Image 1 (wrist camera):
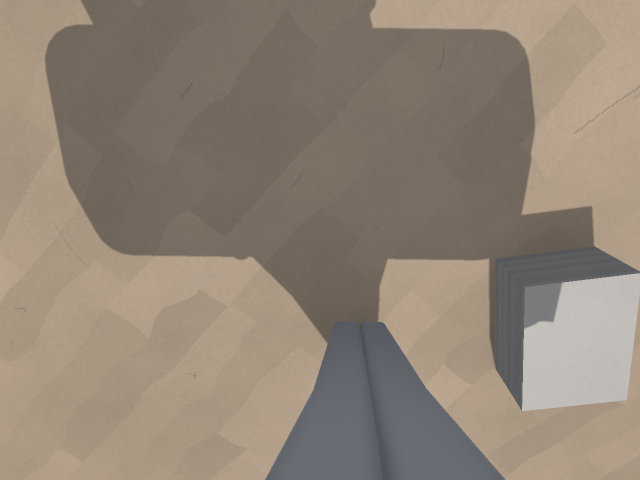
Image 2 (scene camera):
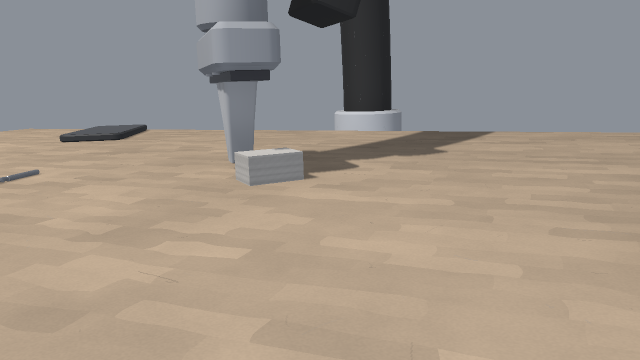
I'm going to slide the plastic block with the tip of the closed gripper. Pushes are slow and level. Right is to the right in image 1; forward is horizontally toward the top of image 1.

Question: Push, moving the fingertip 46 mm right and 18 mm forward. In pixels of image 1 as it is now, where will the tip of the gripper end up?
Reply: (547, 282)

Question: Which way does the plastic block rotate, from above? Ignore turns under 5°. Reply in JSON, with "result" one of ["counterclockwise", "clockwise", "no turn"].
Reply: {"result": "clockwise"}
